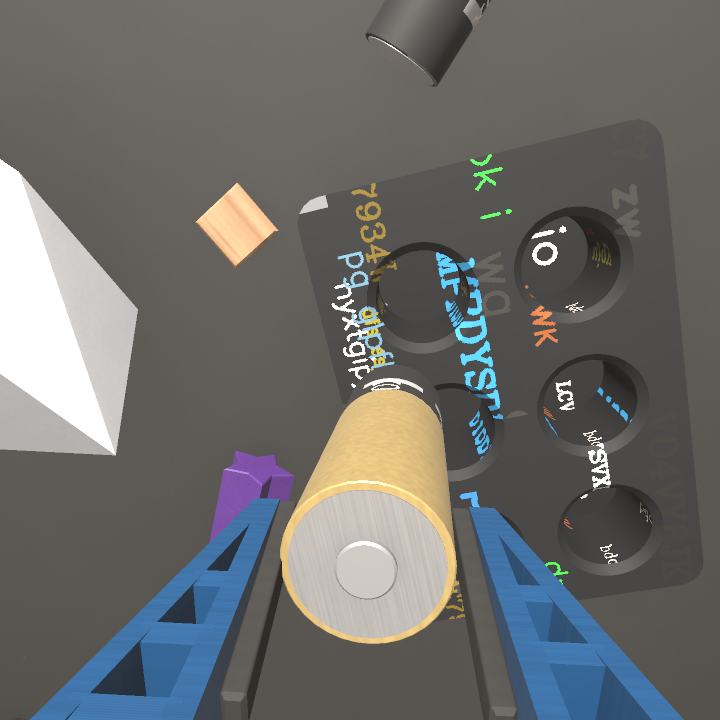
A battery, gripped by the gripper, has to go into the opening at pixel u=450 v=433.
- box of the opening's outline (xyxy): [406, 391, 496, 474]
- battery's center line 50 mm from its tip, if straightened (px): x=393, y=524
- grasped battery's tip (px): x=394, y=408
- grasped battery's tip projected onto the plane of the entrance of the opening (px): x=394, y=400

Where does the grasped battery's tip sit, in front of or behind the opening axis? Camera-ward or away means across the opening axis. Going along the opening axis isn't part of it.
in front

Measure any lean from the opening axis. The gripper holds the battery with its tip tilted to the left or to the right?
The tip is tilted to the right.

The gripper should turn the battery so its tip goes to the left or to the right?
So the tip goes to the left.

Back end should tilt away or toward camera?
away

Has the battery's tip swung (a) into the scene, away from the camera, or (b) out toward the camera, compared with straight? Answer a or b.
a

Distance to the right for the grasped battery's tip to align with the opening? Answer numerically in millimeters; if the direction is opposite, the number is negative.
12.4
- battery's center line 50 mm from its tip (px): x=379, y=496
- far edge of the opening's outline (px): x=454, y=473
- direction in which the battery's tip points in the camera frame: [0.12, -0.19, 0.98]
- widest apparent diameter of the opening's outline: 90 px
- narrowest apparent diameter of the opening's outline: 82 px
